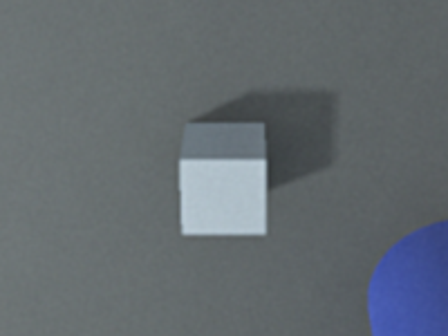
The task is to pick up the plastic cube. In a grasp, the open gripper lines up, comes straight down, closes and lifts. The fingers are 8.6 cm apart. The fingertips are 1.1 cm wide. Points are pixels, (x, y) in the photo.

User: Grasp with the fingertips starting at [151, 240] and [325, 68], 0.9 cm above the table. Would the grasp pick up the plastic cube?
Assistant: Yes
